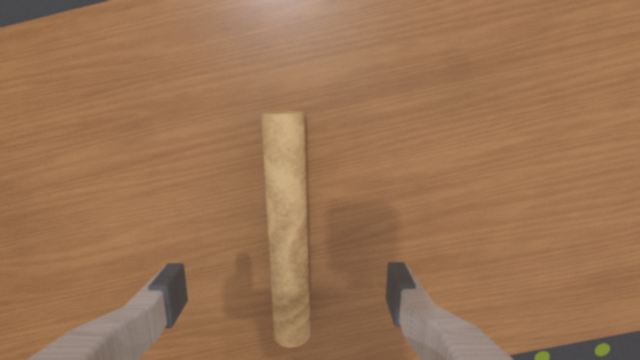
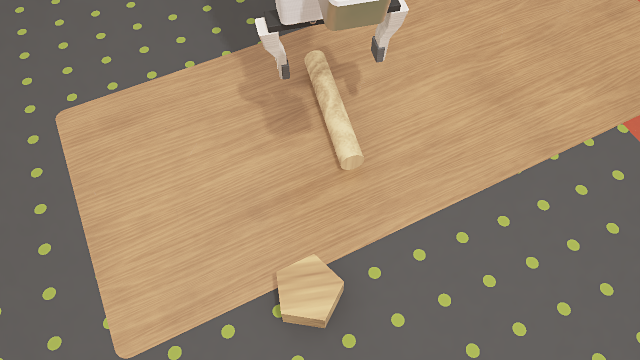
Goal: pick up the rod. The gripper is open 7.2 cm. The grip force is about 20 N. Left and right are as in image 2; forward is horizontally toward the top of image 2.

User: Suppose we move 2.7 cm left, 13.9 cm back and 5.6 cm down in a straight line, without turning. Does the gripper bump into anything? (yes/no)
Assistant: no
